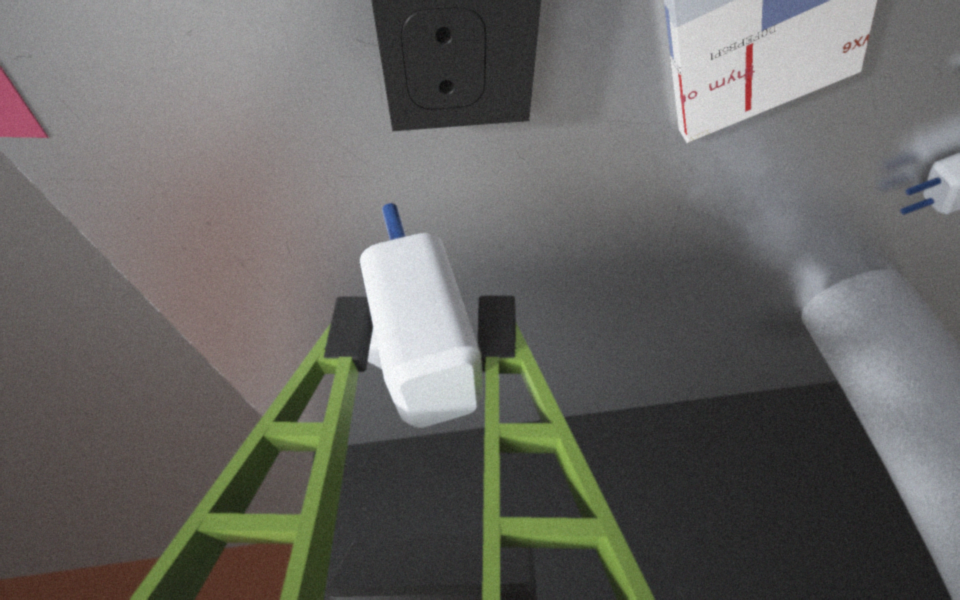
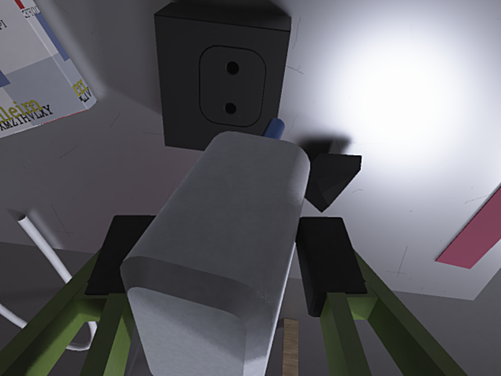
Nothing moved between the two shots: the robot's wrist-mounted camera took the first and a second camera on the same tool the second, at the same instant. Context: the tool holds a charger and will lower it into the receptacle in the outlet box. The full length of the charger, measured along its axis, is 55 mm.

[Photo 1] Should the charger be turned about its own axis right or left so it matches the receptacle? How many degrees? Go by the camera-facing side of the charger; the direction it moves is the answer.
Right, 2 degrees

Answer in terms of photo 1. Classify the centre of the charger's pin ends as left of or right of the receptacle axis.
Left

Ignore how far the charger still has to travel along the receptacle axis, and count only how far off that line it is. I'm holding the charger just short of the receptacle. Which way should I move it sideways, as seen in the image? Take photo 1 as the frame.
Right.

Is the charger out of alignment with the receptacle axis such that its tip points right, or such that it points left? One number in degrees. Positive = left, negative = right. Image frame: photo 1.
9

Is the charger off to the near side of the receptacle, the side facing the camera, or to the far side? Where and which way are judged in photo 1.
far

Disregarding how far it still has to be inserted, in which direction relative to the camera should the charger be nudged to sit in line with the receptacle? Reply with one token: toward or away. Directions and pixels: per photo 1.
toward
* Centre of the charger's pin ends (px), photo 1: (395, 231)
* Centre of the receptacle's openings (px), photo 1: (445, 62)
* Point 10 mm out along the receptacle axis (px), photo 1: (447, 77)
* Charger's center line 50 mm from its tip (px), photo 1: (435, 378)
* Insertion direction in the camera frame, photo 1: [-0.12, -0.80, 0.58]
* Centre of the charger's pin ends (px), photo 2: (273, 156)
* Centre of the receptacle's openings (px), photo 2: (231, 89)
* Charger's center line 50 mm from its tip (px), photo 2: (204, 320)
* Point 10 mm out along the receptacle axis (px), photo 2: (227, 98)
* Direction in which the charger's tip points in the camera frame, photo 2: [0.27, -0.59, 0.76]
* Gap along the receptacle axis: 69 mm
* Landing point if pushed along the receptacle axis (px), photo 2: (282, 67)
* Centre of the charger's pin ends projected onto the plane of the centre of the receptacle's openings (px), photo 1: (390, 98)
